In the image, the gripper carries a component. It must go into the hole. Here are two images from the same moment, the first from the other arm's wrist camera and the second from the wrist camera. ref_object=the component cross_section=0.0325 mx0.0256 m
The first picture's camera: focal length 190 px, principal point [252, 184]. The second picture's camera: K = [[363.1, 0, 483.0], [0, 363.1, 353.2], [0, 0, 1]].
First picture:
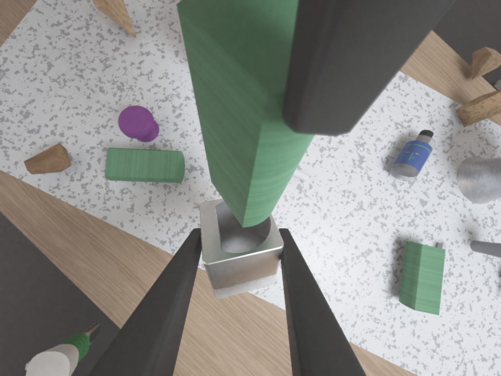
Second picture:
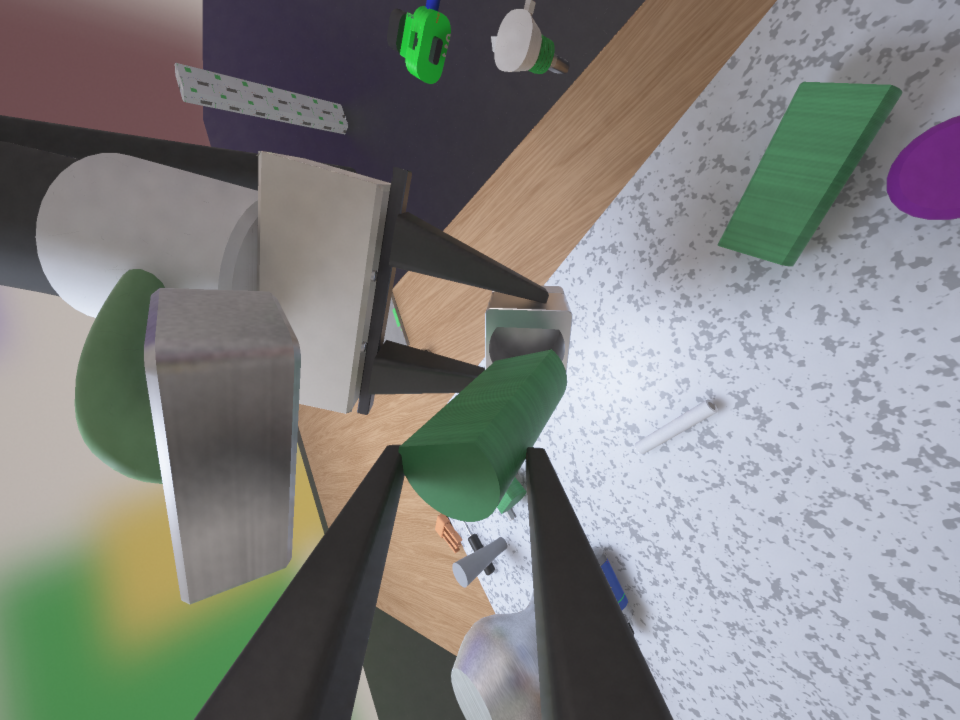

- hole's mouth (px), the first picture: [237, 222]
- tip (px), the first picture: [242, 193]
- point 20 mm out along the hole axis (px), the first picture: [236, 195]
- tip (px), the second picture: [529, 375]
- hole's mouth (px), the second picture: [526, 349]
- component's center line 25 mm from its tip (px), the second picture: [505, 403]
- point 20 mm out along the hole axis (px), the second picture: [526, 368]
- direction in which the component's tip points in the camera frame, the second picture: [0.45, -0.36, 0.82]
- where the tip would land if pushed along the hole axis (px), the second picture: [528, 356]
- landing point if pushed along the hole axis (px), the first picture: [243, 219]
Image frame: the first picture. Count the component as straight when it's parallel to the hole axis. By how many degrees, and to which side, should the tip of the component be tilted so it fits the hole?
3° to the right
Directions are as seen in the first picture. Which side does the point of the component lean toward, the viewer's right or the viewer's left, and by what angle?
The viewer's left, 3°
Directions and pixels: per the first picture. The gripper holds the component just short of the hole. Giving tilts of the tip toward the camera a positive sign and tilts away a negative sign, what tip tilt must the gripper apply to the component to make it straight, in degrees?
+20°
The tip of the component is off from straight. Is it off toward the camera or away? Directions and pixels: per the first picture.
away
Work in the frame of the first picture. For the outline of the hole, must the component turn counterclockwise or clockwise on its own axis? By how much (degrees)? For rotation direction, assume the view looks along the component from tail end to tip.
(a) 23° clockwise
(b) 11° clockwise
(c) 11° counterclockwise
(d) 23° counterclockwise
a
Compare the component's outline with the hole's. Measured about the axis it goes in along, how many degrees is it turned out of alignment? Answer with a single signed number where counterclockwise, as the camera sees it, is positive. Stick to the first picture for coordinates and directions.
+23 degrees
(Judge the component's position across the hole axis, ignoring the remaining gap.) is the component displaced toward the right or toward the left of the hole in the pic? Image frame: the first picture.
toward the right
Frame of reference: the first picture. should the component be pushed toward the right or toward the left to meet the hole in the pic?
toward the left
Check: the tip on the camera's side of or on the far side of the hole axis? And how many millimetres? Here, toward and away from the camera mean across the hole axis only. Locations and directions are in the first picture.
2 mm to the far side
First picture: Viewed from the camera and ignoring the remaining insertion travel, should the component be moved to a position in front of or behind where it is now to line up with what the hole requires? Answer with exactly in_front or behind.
in_front
